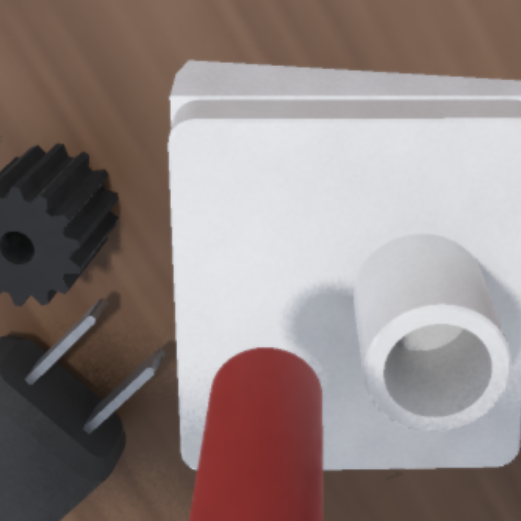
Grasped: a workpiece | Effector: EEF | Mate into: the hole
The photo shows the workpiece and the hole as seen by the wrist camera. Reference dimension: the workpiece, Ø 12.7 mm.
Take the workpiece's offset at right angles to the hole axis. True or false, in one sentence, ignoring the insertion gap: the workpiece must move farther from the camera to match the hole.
True, it must move farther from the camera.
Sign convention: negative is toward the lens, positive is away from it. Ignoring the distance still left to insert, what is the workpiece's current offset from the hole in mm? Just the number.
-8.2
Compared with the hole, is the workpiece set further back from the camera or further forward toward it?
Further forward
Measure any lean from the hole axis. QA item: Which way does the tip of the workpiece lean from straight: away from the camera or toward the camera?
The tip leans 2° away from the camera.
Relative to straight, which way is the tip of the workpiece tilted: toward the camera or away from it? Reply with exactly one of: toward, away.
away
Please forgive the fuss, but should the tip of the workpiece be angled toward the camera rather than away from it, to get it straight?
Yes
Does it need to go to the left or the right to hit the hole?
right
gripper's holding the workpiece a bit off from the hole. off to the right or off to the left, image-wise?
to the left
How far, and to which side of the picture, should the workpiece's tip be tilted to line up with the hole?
2° to the left
